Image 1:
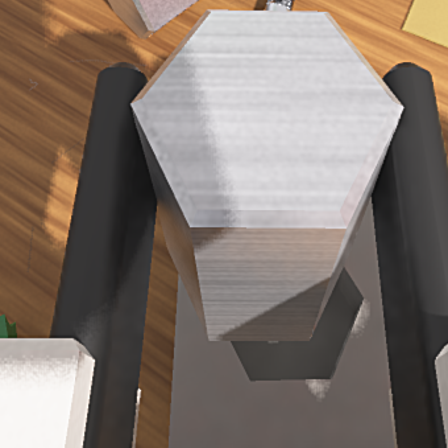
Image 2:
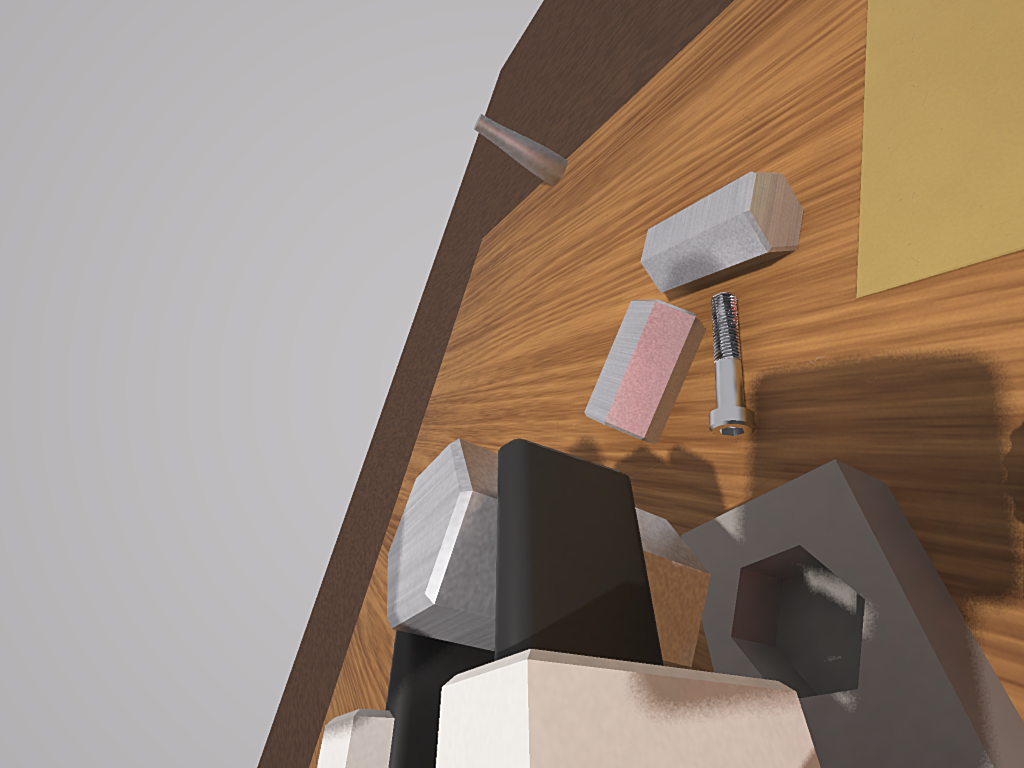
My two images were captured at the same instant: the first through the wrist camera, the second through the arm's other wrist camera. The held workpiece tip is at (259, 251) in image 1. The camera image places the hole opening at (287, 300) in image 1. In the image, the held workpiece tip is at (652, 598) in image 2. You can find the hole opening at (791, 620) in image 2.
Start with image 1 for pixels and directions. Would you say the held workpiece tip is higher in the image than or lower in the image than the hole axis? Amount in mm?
higher, 0.3 mm

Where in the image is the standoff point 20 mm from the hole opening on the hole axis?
(292, 273)

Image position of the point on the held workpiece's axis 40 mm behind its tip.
(266, 132)

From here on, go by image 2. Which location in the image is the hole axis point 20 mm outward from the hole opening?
(723, 603)

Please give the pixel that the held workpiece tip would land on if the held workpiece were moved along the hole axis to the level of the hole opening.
(766, 624)

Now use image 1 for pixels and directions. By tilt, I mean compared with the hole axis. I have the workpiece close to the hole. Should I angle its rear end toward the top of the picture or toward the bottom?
Bottom

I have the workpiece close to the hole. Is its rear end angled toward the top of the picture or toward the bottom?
Top

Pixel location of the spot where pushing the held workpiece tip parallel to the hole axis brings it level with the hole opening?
(259, 298)

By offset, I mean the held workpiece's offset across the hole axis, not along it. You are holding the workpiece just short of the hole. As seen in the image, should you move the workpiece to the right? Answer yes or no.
Yes

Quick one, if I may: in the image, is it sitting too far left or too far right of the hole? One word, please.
left

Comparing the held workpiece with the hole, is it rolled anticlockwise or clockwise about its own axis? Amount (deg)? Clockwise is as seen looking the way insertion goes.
clockwise, 1.3°

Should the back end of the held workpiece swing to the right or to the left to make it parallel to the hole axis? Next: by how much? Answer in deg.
left, 1.0°

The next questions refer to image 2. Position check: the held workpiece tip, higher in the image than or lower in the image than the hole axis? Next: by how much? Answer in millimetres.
lower, 2.0 mm

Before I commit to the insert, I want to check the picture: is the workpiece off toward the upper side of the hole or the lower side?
It's off toward the lower side in the picture.
